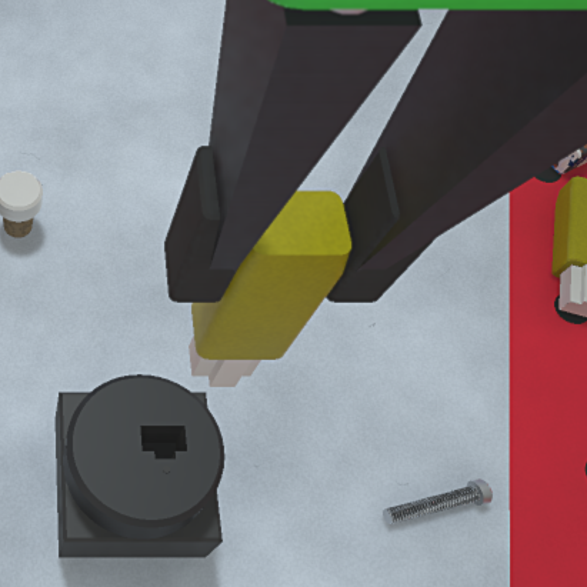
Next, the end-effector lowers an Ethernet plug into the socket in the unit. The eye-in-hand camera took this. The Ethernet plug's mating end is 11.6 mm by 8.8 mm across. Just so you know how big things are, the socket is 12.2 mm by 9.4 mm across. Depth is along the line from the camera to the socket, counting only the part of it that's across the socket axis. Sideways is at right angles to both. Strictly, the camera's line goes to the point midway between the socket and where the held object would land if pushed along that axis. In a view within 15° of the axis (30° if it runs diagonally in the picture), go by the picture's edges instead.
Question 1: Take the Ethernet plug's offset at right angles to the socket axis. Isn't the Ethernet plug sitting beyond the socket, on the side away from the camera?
No
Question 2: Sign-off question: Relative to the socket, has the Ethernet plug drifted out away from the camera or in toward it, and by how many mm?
In toward the camera, 4.8 mm
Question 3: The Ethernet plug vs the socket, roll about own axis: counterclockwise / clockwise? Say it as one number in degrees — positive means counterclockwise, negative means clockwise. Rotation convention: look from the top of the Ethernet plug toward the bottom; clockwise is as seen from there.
0
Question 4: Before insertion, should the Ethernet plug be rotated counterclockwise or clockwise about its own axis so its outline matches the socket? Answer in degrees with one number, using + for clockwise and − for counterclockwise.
0
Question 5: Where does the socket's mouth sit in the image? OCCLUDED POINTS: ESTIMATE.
[163, 438]
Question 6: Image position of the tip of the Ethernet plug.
[218, 361]
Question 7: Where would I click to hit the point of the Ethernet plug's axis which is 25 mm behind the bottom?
[250, 305]
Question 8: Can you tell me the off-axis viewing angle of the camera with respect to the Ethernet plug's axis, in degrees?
27
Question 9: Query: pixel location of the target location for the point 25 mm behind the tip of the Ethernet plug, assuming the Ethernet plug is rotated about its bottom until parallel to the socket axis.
[250, 305]
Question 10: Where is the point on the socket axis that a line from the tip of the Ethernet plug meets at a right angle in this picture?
[216, 336]
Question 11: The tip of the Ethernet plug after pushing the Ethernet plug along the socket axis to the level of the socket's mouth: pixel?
[164, 458]
